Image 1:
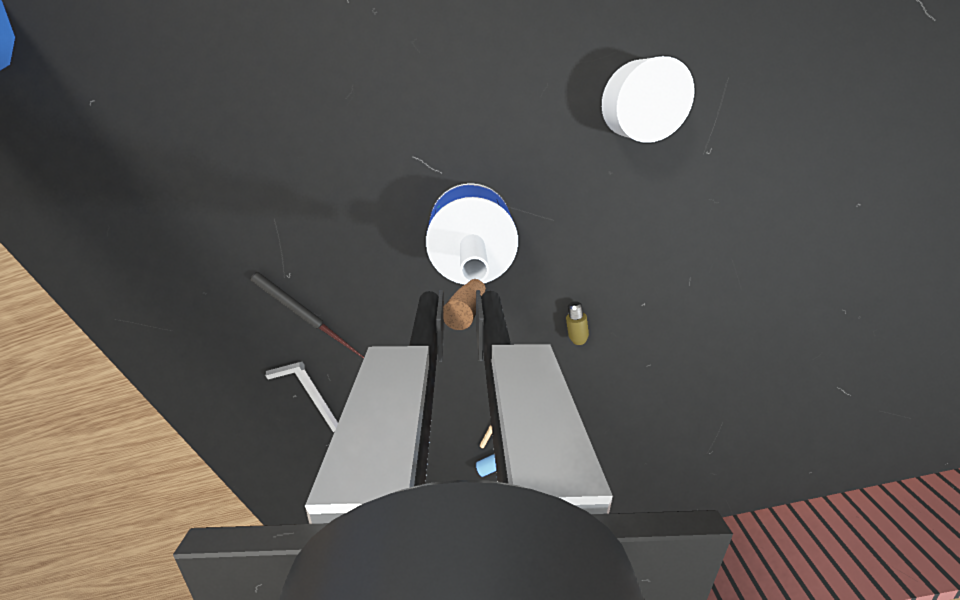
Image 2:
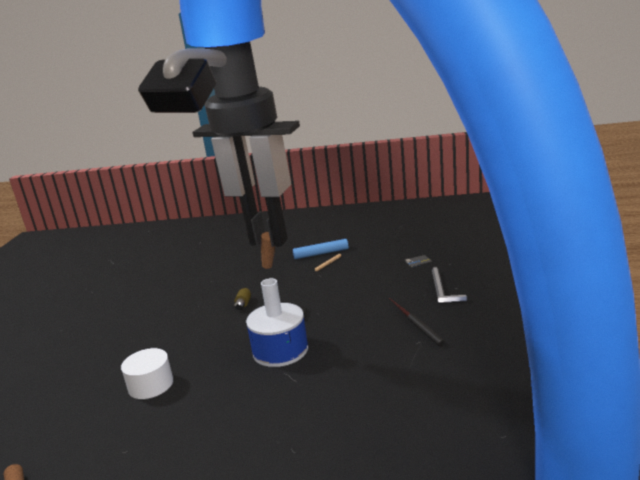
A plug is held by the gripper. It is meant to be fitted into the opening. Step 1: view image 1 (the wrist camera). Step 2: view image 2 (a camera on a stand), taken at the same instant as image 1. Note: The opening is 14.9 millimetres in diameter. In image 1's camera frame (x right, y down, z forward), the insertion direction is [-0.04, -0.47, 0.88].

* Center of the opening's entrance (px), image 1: (474, 270)
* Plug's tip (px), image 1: (475, 287)
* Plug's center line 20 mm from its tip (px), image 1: (466, 301)
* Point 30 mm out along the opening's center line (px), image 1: (476, 293)
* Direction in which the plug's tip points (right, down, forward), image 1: [0.22, -0.36, 0.91]
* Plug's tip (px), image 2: (267, 265)
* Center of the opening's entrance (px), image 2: (268, 282)
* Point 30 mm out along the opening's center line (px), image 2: (264, 257)
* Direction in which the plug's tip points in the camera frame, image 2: [-0.10, 0.82, 0.56]
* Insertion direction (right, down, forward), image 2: [0.12, 0.91, 0.39]
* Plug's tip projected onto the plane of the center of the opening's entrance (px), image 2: (269, 281)
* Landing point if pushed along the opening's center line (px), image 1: (474, 273)

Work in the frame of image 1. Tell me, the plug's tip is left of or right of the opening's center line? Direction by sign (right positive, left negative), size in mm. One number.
-0.2

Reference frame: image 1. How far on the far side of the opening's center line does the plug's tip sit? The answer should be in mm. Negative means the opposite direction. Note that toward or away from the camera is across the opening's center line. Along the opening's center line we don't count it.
2.1

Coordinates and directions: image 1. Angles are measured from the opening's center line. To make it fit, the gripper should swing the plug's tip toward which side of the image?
Left

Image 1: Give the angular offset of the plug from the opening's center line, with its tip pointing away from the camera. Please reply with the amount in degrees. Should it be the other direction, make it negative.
8

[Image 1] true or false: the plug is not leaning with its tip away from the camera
false

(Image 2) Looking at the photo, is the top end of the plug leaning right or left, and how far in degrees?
Right, 10°
